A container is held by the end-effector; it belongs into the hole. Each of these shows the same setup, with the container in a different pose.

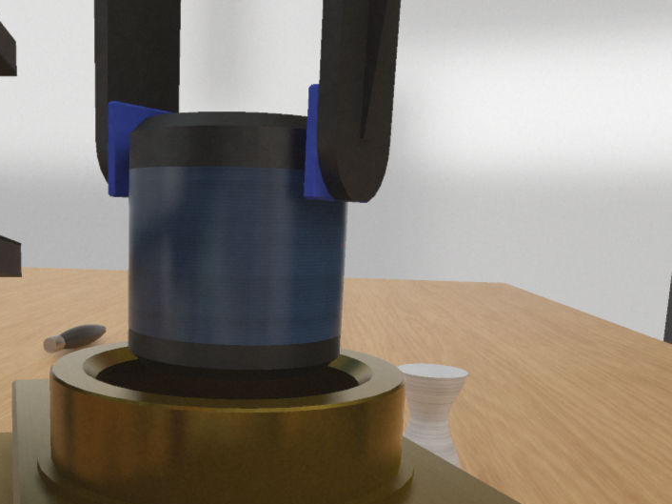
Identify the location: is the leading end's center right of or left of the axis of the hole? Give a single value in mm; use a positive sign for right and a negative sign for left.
0.9
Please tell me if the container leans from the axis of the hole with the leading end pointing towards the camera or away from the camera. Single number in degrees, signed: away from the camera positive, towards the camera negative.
0.2
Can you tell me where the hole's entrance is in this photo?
(227, 364)
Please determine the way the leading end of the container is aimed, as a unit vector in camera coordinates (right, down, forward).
[-0.03, 0.98, 0.17]

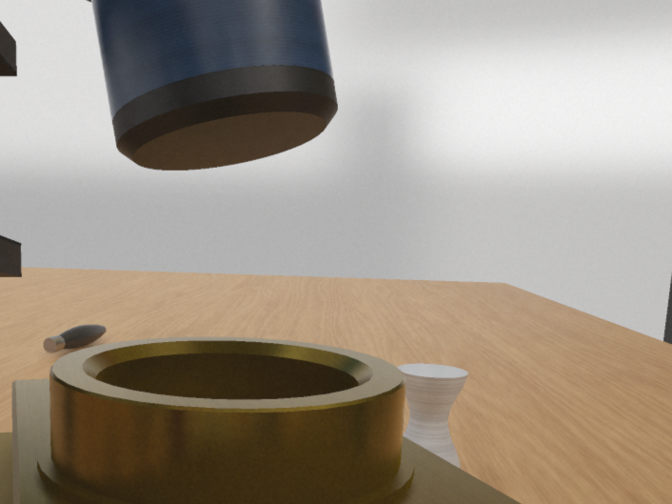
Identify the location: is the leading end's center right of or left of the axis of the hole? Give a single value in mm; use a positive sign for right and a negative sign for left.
-0.5
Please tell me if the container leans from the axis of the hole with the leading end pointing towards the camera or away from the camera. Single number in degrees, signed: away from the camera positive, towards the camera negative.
-8.4
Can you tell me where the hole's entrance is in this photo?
(227, 364)
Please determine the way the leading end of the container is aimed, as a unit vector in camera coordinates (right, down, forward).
[0.17, 0.99, 0.02]

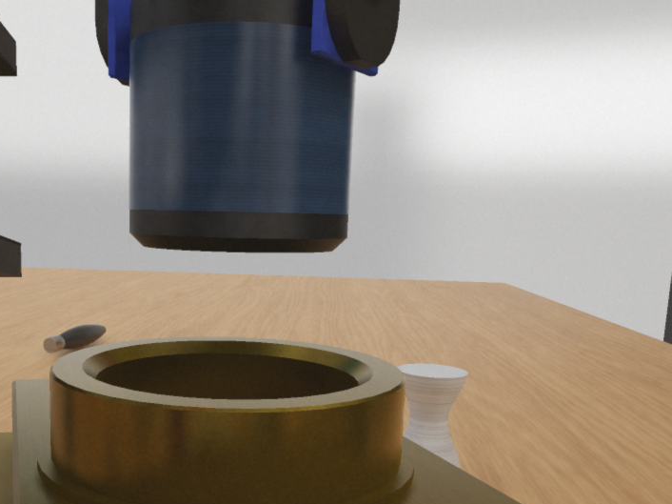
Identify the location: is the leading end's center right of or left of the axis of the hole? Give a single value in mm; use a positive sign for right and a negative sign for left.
1.2
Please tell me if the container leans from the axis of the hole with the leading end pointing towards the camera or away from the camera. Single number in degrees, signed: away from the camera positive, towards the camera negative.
0.1
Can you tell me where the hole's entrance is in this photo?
(227, 364)
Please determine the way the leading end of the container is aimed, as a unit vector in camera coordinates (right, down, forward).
[-0.02, 0.99, 0.17]

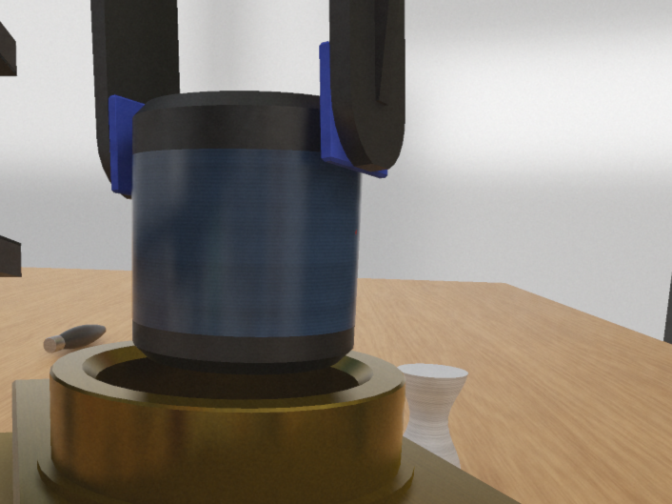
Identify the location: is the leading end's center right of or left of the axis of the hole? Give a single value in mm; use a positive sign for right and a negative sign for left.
2.3
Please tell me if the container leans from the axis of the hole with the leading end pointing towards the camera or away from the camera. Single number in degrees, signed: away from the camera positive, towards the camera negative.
0.1
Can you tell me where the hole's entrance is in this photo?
(227, 364)
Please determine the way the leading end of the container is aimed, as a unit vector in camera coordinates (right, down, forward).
[-0.02, 0.99, 0.17]

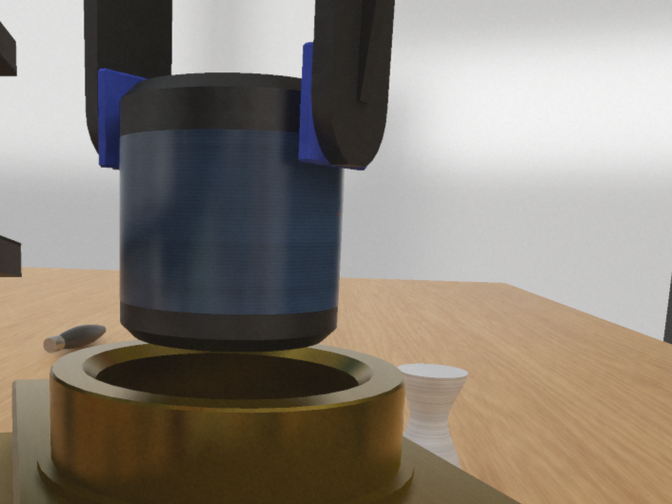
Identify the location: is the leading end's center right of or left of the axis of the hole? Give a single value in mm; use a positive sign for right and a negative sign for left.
0.0
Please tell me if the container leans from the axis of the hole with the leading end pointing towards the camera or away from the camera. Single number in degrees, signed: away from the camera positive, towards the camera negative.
0.0
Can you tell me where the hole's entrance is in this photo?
(227, 364)
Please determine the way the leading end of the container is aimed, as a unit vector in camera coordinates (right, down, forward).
[-0.02, 0.99, 0.17]

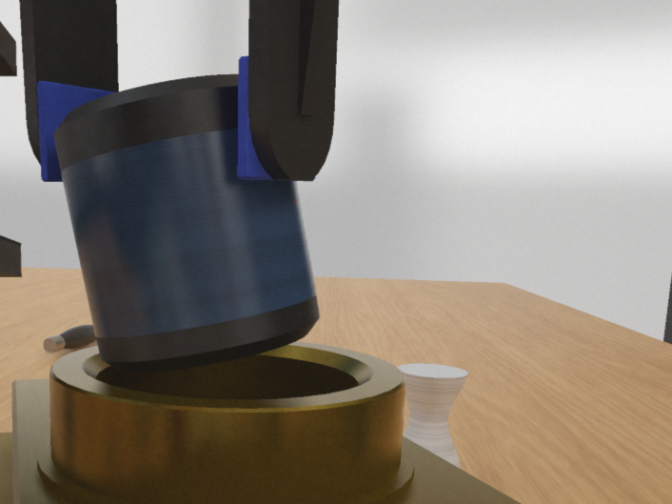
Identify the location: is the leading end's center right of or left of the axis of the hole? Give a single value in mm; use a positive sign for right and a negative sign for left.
-2.4
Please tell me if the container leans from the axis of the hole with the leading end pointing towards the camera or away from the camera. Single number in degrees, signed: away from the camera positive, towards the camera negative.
-1.7
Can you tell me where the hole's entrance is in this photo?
(227, 364)
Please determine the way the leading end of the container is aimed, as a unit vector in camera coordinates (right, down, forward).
[0.18, 0.97, 0.14]

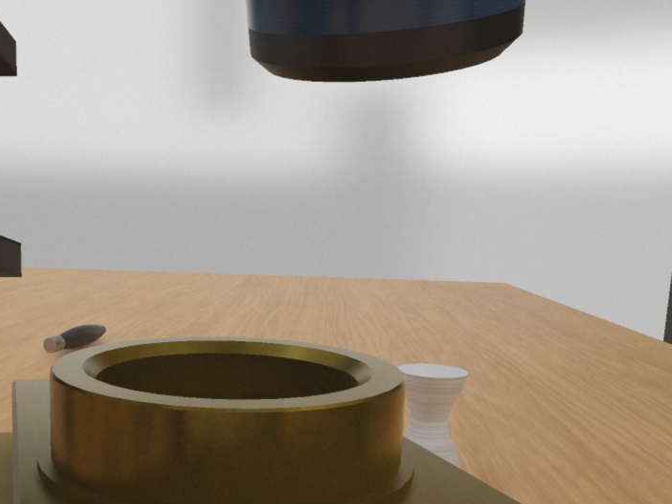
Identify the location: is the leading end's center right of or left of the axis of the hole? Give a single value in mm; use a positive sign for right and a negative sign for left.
19.7
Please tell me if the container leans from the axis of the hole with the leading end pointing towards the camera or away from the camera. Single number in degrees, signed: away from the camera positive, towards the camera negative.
20.9
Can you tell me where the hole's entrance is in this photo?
(227, 364)
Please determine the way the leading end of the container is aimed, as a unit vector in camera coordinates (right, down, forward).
[0.11, 0.86, 0.50]

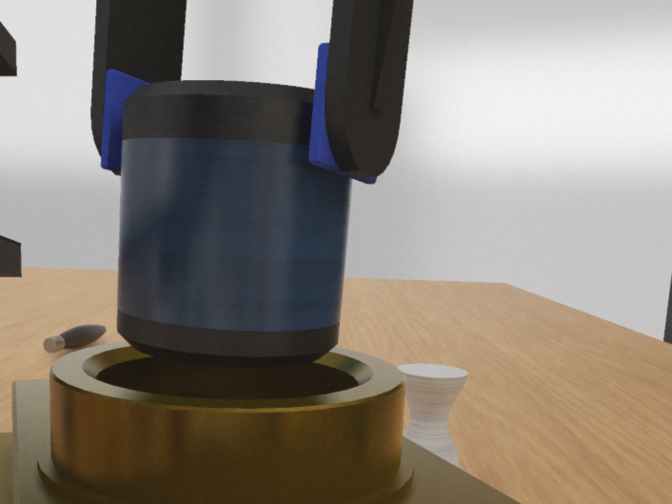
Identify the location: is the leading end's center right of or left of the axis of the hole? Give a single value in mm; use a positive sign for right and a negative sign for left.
-0.2
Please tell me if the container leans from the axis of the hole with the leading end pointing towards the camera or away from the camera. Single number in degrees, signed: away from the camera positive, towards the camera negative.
1.4
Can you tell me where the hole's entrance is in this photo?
(227, 364)
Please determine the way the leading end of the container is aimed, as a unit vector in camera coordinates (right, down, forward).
[-0.06, 0.98, 0.19]
